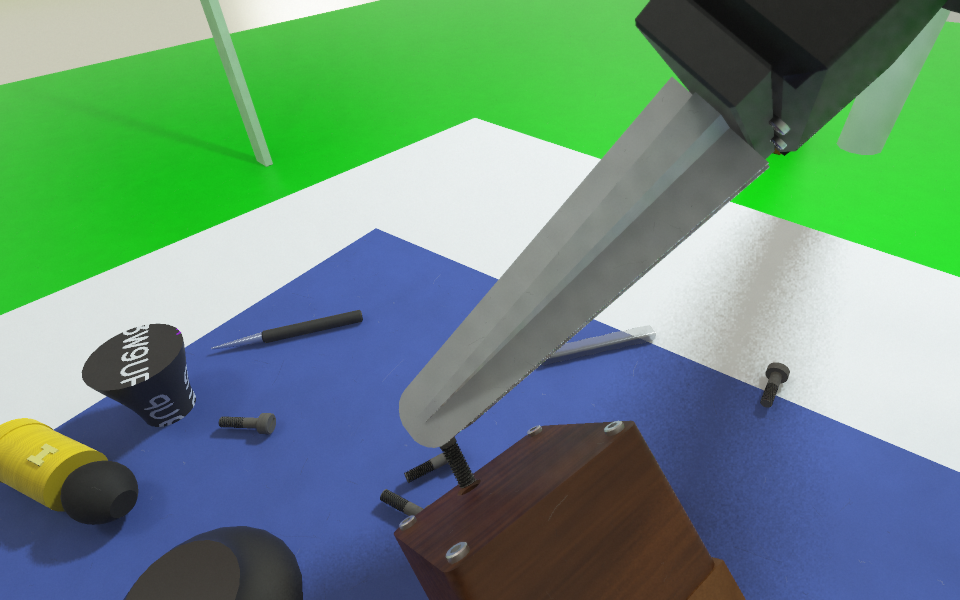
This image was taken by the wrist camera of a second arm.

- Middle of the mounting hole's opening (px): [469, 487]
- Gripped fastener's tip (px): [468, 484]
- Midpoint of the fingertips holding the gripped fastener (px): [423, 423]
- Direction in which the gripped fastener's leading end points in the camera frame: [0.46, 0.88, -0.09]
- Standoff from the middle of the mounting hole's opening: 2.6 mm
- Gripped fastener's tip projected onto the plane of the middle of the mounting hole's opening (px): [472, 491]
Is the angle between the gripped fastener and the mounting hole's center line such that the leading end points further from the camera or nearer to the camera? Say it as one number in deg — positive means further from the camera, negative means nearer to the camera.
-3
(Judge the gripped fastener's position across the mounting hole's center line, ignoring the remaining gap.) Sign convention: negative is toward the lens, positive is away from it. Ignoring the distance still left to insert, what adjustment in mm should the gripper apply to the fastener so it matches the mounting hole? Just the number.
5.7
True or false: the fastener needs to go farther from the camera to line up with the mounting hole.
True
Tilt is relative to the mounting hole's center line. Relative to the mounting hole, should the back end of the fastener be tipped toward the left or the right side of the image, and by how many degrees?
Toward the left side, 2 degrees
